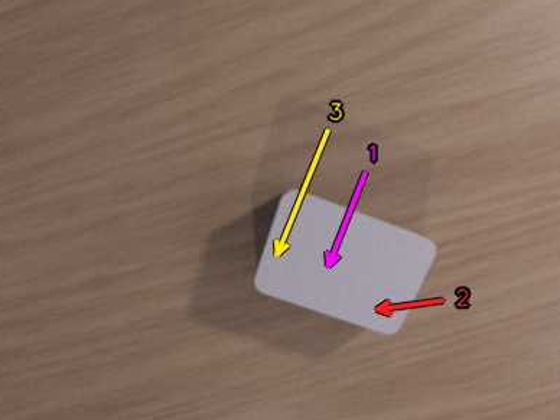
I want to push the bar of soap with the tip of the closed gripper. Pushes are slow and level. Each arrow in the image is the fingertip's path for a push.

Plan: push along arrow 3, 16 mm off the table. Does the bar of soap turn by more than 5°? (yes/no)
yes
